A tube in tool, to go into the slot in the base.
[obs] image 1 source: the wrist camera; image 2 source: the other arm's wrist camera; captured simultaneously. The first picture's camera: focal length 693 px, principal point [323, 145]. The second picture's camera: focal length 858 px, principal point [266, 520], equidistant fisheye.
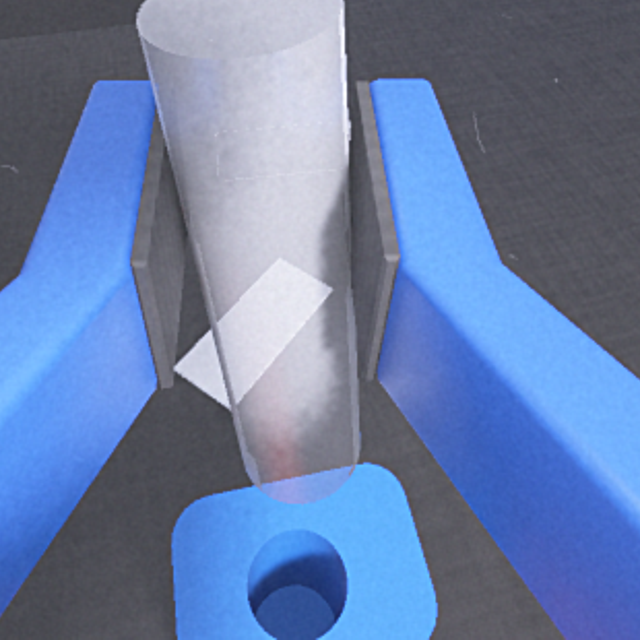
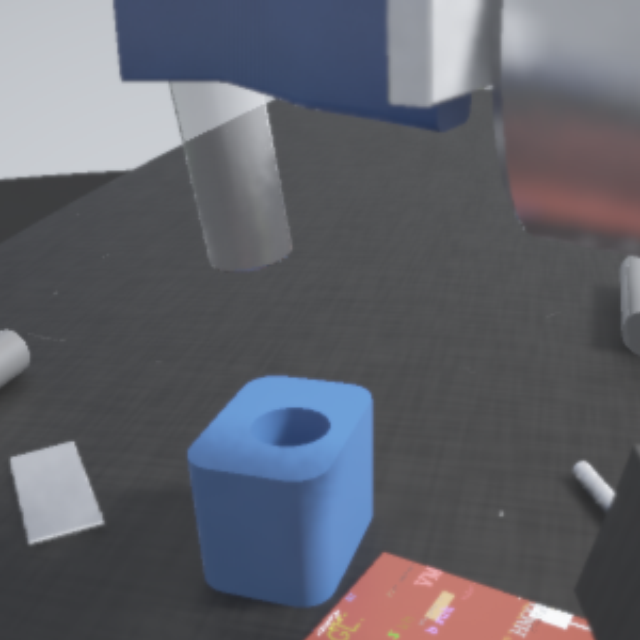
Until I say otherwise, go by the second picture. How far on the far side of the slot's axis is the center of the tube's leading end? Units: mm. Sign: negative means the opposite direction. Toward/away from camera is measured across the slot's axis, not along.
+4.1
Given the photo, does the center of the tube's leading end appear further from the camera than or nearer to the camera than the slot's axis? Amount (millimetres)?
4.1 mm further
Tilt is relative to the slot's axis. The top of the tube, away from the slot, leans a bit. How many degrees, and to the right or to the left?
6° to the left
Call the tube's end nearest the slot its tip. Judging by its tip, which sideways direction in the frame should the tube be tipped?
Left
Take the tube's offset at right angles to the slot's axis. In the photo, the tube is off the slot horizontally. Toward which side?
The left side
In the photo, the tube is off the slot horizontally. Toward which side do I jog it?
The right side
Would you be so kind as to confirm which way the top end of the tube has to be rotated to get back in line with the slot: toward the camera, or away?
Away
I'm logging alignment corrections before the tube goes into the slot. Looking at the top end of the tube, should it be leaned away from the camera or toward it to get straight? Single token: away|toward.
away
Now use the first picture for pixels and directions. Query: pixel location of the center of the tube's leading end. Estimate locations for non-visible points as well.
[301, 447]
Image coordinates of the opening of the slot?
[297, 583]
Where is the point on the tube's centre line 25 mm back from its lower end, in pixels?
[289, 361]
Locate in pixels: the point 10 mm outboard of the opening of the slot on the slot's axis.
[298, 567]
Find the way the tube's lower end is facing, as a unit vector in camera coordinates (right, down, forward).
[0.05, 0.79, 0.62]
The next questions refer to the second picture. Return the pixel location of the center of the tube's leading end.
[251, 257]
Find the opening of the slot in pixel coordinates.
[290, 426]
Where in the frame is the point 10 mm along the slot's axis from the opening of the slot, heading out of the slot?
[288, 392]
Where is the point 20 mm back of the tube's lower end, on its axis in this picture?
[235, 180]
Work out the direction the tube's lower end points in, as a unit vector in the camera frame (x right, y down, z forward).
[0.18, 0.77, 0.61]
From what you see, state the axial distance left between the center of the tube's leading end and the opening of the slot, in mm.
45.7
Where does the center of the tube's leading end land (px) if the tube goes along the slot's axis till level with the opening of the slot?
[265, 420]
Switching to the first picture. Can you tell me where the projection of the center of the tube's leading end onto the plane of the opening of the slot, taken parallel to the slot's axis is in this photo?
[296, 543]
